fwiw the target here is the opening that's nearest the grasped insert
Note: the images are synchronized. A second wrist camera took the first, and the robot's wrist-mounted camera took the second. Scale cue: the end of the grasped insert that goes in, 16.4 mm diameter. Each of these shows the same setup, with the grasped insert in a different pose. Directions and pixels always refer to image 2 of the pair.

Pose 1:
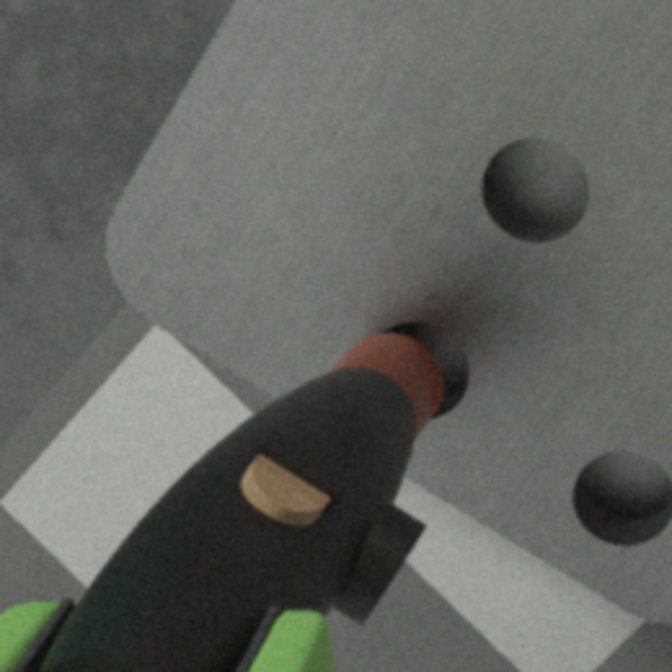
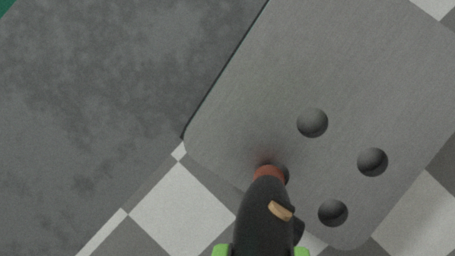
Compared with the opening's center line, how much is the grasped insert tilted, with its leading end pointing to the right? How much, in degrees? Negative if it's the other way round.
3
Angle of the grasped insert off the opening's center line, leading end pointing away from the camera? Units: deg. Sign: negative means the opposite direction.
-1
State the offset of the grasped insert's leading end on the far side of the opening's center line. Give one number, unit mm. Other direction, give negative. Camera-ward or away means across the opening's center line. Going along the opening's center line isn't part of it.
0.1
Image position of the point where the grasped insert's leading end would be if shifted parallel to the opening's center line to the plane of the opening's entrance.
(268, 176)
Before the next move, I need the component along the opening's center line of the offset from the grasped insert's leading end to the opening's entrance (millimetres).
3.1 mm

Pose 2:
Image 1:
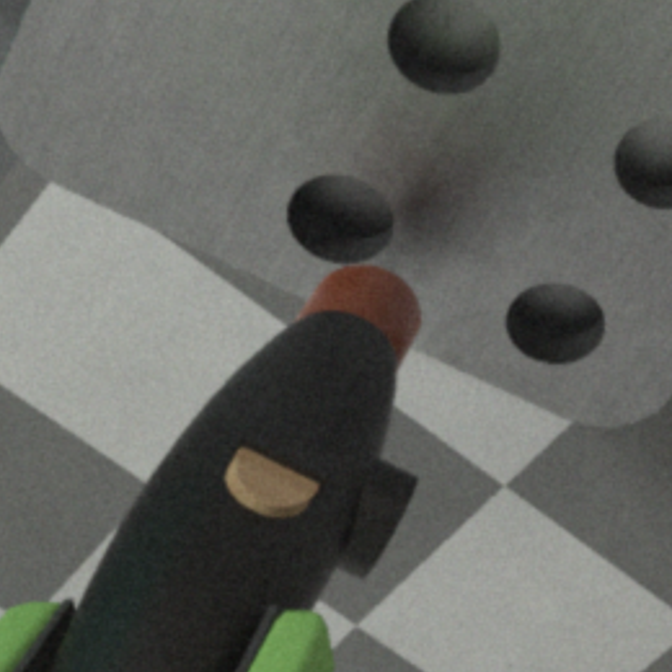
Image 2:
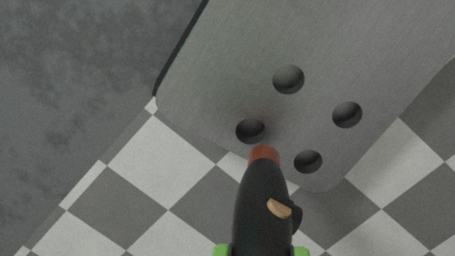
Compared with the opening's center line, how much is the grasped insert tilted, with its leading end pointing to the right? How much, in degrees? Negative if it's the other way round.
4
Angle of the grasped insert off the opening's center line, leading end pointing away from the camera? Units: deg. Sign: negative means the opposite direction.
1
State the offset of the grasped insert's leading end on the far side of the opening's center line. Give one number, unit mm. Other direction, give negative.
8.6
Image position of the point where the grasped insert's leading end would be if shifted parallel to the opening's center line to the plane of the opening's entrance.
(262, 144)
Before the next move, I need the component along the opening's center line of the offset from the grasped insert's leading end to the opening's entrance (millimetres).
12.3 mm

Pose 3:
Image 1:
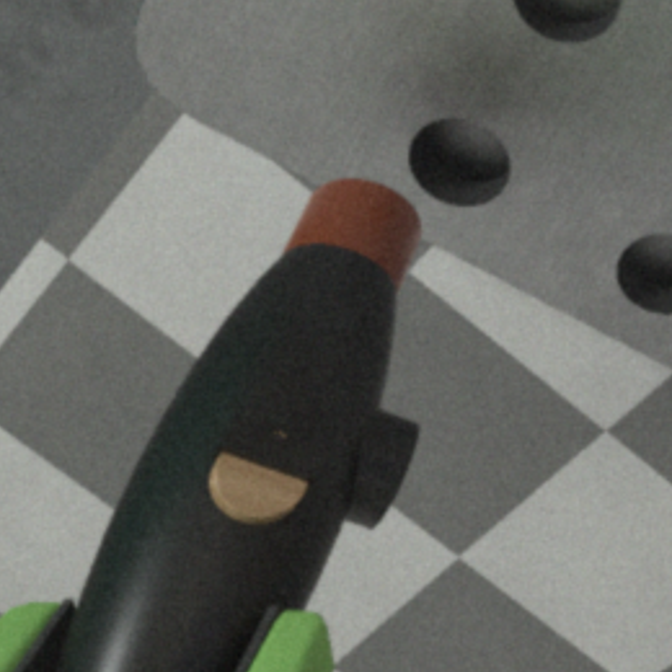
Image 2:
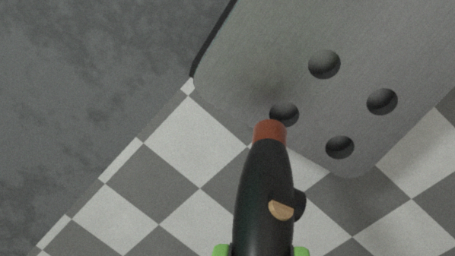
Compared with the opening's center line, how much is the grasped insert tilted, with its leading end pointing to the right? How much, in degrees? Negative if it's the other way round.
4
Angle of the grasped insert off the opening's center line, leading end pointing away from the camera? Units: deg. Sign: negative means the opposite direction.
-15
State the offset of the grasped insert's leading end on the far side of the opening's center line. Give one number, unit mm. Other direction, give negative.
-3.5
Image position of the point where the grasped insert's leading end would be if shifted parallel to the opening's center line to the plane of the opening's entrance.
(270, 109)
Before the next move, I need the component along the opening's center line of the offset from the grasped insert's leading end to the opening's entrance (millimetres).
20.5 mm

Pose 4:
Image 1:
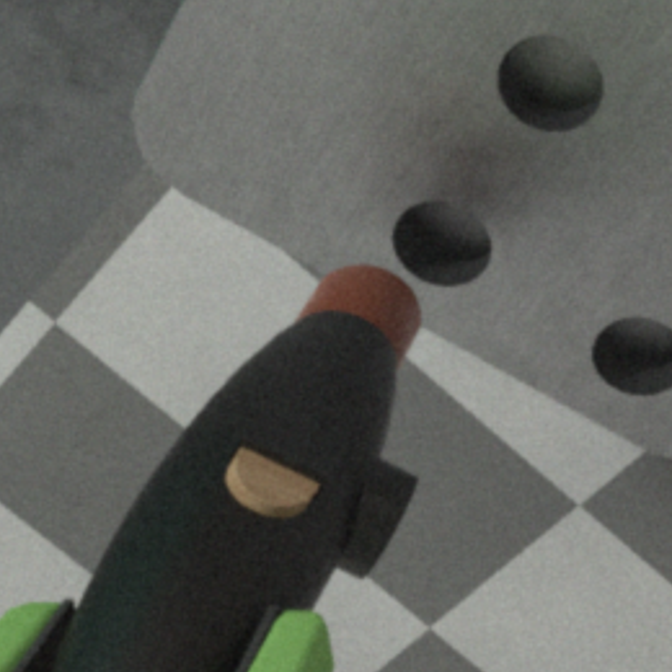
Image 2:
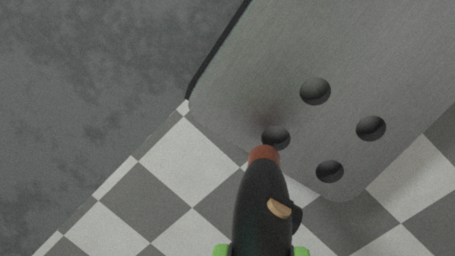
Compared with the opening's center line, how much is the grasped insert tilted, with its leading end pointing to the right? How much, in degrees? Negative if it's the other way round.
0
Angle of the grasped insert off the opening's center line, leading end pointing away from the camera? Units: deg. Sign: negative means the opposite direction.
0
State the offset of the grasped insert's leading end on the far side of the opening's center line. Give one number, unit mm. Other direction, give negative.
0.6
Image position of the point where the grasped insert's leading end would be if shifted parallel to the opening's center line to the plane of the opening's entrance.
(264, 139)
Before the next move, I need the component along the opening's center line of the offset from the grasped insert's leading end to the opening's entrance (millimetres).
17.3 mm
